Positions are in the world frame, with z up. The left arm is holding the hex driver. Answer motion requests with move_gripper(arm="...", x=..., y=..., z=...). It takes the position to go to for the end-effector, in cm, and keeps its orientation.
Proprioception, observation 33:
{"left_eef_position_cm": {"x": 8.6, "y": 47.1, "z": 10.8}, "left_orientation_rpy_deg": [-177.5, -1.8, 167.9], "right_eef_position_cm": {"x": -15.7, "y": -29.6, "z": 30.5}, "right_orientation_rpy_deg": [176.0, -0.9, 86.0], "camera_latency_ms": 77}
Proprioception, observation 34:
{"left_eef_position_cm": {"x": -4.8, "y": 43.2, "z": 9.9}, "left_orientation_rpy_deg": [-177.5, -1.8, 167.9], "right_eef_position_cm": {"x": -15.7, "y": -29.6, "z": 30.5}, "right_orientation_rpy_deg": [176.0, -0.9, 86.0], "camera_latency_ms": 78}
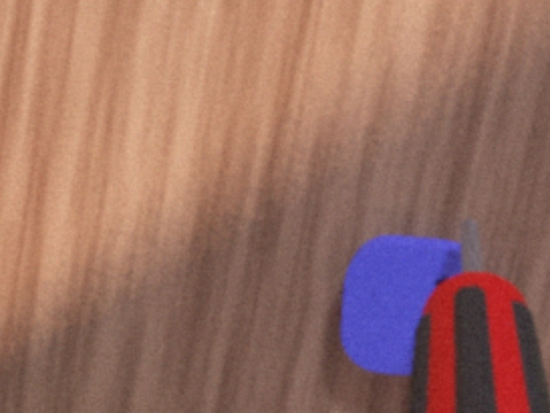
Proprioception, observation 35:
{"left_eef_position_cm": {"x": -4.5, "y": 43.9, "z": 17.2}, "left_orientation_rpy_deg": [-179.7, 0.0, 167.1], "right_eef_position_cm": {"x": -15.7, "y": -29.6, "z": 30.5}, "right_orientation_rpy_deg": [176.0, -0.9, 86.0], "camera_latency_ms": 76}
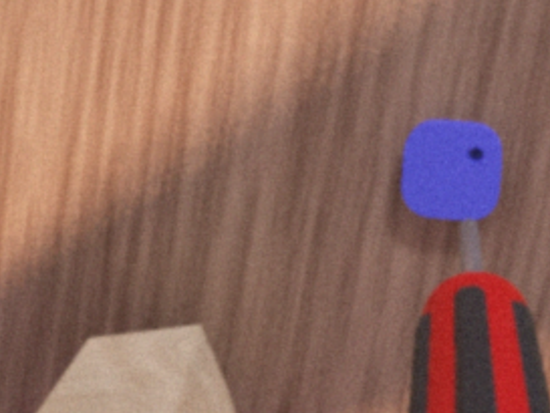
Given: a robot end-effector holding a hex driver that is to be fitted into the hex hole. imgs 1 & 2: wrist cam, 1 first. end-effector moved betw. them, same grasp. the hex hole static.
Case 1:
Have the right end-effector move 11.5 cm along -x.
move_gripper(arm="right", x=-27.2, y=-29.6, z=30.5)
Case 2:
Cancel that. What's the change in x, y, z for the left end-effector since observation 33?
{"x": -13.1, "y": -3.2, "z": 6.4}
